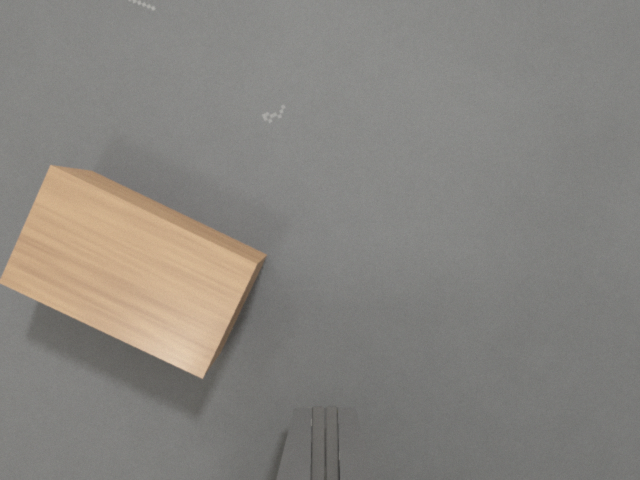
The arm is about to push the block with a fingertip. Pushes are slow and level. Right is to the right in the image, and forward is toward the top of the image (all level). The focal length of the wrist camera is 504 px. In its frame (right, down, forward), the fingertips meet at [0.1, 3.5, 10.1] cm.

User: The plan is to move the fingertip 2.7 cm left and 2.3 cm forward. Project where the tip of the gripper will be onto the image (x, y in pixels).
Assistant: [186, 301]

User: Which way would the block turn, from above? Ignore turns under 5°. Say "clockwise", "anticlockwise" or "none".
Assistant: none
